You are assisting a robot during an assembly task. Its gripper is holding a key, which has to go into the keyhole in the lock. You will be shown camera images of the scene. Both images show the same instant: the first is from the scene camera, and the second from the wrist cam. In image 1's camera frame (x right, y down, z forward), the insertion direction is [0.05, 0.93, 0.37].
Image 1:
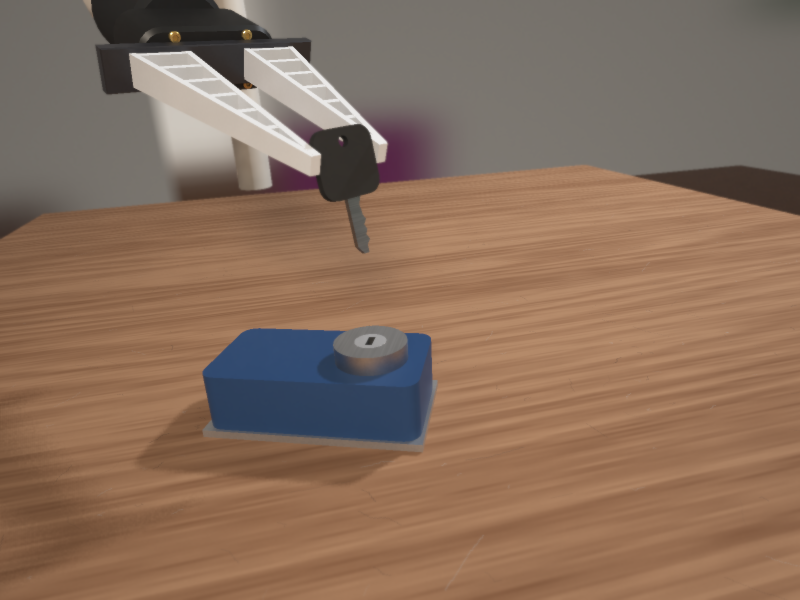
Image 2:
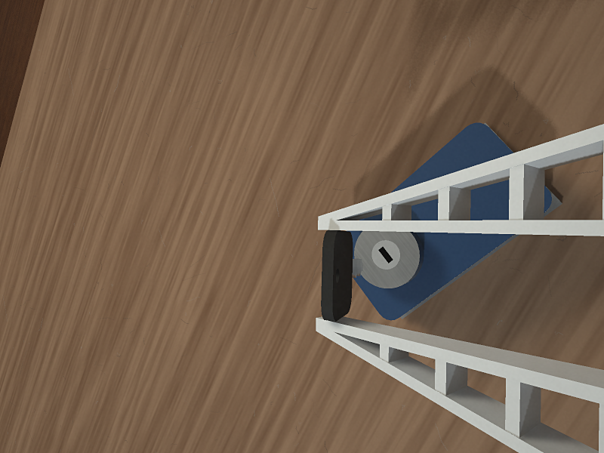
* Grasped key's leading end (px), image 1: (365, 252)
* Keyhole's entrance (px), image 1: (370, 340)
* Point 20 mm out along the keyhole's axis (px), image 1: (366, 293)
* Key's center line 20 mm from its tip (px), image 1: (354, 200)
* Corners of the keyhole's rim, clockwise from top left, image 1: (369, 336), (375, 337), (371, 345), (364, 344)
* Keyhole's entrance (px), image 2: (385, 254)
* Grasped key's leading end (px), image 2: (360, 267)
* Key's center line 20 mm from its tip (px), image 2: (348, 270)
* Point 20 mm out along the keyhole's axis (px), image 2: (370, 258)
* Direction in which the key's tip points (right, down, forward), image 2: [0.31, 0.04, 0.95]
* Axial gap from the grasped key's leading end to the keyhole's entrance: 35.6 mm
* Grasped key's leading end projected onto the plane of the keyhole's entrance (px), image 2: (389, 259)
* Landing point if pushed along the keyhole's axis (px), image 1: (372, 338)
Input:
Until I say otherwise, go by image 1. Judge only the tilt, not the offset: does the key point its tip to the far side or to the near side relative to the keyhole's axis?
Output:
Near side
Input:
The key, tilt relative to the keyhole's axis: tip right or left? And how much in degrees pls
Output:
Right, 8 degrees
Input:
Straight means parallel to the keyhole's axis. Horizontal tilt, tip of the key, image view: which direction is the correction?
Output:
Left
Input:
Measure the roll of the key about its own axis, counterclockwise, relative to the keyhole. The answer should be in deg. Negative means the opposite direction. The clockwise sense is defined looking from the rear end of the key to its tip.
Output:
-40
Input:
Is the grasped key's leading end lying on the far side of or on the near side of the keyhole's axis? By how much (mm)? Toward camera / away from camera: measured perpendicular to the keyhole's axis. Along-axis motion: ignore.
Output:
Far side, 2.5 mm
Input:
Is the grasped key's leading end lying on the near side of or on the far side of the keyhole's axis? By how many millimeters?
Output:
Far side, 2.5 mm
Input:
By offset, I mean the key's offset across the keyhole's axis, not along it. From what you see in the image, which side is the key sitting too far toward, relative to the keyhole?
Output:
The right
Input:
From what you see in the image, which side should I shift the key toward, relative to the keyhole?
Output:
The left
